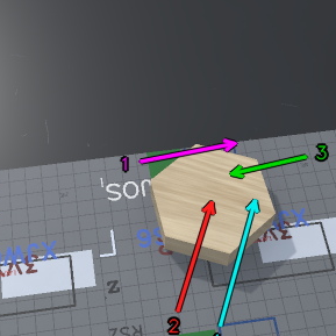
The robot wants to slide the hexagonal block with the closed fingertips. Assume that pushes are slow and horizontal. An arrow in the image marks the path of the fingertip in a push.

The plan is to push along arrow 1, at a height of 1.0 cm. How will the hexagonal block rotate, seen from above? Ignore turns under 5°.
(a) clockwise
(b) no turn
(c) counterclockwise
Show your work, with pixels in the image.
The push goes from (141, 161) to (234, 143).
In the image, it goes mostly right.
The center of mass is at (211, 203).
The push's line passes above the center of mass.
Pushing right, above the center of mass, turns it clockwise.
Answer: a
